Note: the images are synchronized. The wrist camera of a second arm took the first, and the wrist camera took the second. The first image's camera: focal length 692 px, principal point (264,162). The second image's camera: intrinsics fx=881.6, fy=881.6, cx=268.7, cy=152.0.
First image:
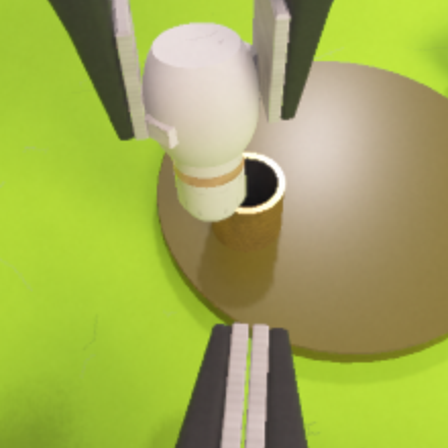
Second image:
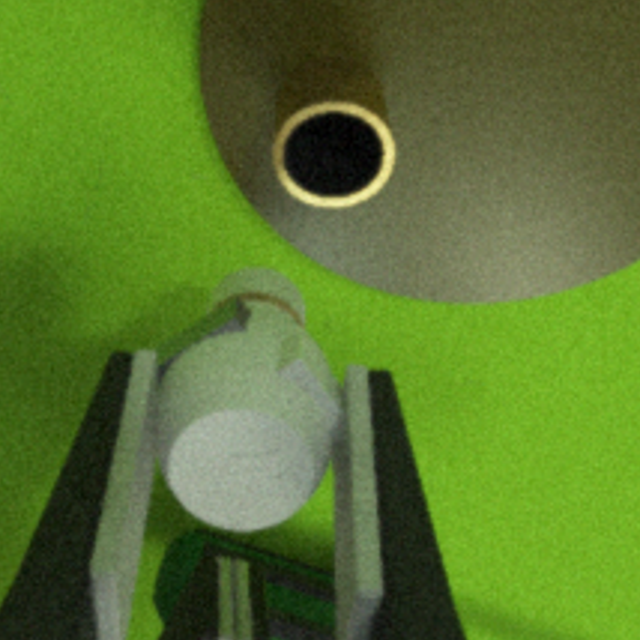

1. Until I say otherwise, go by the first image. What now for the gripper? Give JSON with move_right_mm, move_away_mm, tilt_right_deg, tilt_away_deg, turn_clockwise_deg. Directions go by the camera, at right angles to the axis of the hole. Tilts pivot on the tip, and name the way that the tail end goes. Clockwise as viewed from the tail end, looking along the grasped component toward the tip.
{"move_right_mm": 7.6, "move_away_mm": 17.2, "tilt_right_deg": 2, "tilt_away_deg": -11, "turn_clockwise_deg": 0}
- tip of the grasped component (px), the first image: (213,202)
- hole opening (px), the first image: (246,182)
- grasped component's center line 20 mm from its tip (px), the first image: (204,124)
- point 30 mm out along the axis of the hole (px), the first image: (247,93)
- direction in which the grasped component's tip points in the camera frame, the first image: [0.03, 0.77, 0.64]
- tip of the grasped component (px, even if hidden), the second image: (257,301)
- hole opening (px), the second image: (333,156)
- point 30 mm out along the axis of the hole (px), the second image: (341,281)
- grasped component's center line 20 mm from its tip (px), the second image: (249,379)
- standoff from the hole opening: 15.6 mm
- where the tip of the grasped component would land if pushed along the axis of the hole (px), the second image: (261,237)
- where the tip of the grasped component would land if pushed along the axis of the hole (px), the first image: (215,243)
